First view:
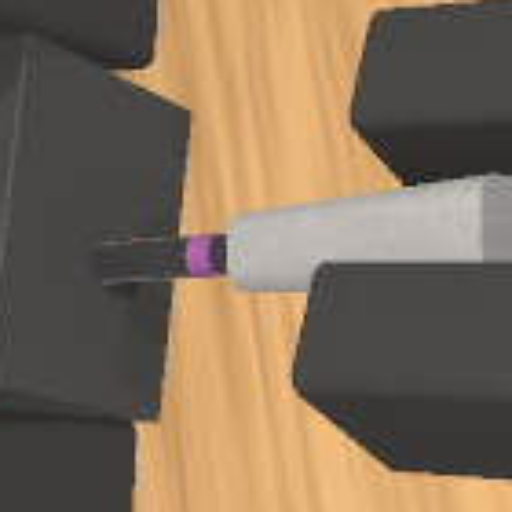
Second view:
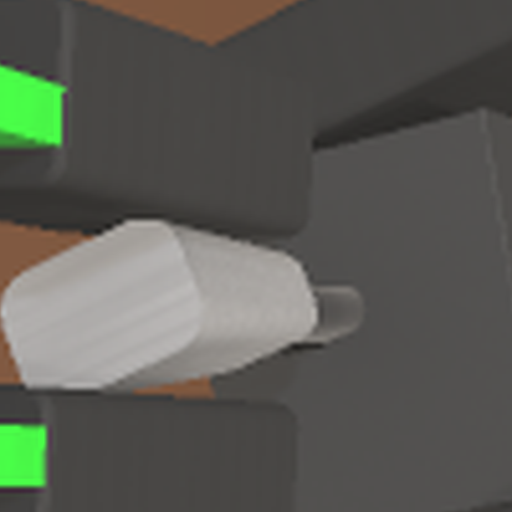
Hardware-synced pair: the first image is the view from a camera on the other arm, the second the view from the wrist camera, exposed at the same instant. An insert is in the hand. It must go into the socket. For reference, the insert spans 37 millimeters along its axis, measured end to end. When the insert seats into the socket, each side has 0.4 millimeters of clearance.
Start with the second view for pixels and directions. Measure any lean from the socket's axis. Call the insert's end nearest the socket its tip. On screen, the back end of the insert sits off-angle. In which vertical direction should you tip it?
Up
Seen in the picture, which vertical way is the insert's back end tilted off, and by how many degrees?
Down, 3°
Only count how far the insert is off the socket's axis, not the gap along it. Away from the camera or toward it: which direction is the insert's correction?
Away from the camera.
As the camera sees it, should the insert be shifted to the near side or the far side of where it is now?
the far side
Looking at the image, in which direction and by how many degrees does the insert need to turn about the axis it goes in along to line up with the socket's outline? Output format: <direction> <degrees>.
clockwise 11
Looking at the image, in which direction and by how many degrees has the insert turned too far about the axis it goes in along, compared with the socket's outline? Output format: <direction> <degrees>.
counterclockwise 11
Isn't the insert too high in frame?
Yes
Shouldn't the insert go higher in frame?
No
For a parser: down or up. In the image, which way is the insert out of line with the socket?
up
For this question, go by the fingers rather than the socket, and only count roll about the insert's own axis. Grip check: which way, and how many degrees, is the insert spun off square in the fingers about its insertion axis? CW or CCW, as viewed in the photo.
CCW 24°
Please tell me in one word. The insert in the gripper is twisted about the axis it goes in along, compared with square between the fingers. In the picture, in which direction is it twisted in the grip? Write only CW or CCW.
CCW
